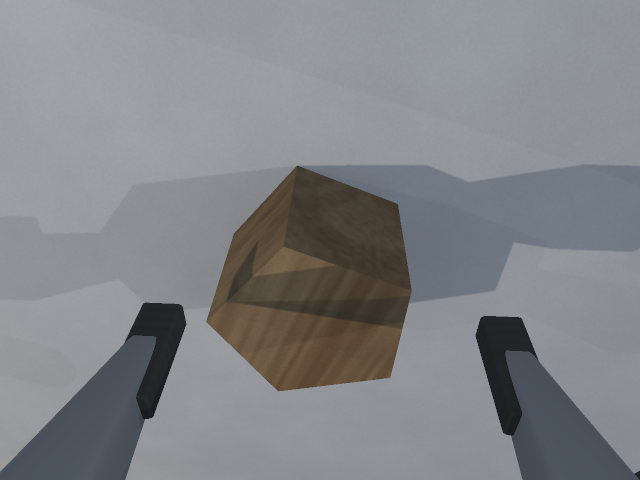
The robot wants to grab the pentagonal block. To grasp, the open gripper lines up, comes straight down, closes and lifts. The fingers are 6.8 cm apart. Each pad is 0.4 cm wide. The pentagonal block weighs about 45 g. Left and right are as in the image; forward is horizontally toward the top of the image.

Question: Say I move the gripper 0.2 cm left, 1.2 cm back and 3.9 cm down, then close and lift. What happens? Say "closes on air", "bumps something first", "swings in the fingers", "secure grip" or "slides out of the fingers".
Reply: secure grip

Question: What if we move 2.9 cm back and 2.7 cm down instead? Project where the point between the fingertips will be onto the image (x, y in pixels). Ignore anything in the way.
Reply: [331, 323]
